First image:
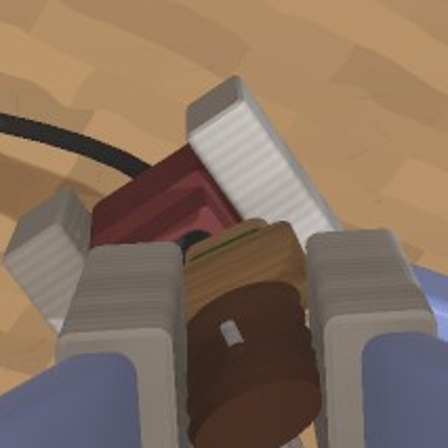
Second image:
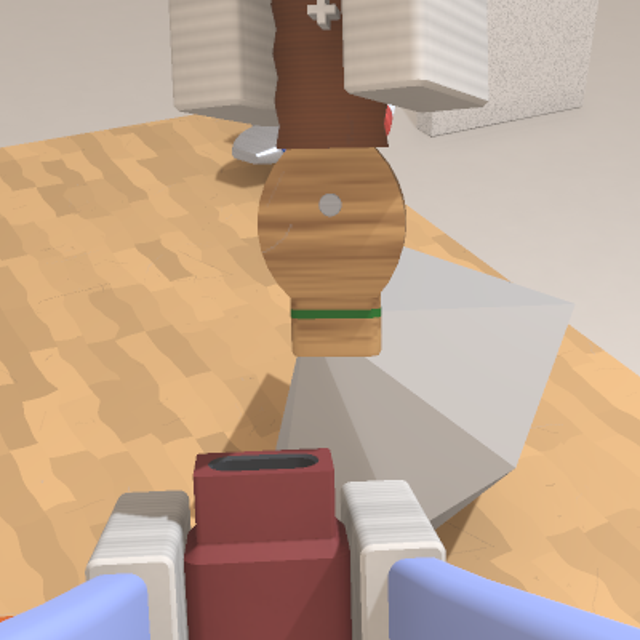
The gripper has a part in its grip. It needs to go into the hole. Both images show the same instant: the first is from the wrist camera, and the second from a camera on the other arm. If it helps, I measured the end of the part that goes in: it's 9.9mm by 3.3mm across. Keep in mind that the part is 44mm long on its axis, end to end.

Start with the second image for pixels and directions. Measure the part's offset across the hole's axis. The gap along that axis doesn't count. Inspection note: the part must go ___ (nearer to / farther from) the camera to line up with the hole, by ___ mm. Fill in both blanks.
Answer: Nearer to, 3 mm

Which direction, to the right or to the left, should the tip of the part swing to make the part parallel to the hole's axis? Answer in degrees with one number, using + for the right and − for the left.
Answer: 0

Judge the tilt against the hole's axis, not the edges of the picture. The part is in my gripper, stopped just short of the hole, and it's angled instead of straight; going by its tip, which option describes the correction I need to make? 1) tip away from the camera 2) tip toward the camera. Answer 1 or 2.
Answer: 1

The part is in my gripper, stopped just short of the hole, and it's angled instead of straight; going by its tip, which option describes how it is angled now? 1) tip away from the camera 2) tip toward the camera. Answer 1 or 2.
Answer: 2

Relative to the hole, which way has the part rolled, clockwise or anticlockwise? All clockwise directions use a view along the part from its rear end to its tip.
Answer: Clockwise

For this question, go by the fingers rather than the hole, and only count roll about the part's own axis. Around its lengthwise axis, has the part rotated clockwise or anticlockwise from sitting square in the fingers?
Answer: Anticlockwise
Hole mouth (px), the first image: (173, 267)
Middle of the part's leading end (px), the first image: (228, 243)
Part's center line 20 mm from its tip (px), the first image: (239, 310)
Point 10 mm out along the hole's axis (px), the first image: (176, 300)
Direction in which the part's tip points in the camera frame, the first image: [-0.16, -0.21, 0.96]
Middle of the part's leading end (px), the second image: (336, 354)
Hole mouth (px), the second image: (263, 462)
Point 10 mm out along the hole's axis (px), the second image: (260, 373)
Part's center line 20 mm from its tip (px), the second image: (332, 169)
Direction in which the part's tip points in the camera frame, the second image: [0.02, 0.98, 0.21]
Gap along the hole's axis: 1.1 cm
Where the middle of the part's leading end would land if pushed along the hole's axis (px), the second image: (339, 451)
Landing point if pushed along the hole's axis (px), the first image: (221, 210)

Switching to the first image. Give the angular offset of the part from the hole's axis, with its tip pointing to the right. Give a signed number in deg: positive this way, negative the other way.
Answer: 1
